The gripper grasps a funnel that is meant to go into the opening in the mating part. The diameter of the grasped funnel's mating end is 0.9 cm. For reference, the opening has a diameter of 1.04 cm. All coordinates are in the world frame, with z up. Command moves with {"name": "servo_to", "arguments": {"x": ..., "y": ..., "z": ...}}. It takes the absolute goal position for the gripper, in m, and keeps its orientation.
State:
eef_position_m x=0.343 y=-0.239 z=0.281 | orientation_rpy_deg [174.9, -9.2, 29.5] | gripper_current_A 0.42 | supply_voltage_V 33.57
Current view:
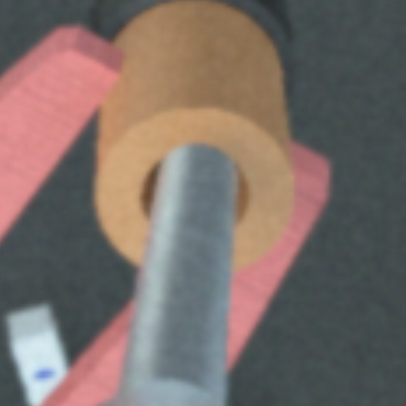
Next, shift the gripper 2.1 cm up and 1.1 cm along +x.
{"name": "servo_to", "arguments": {"x": 0.354, "y": -0.239, "z": 0.302}}
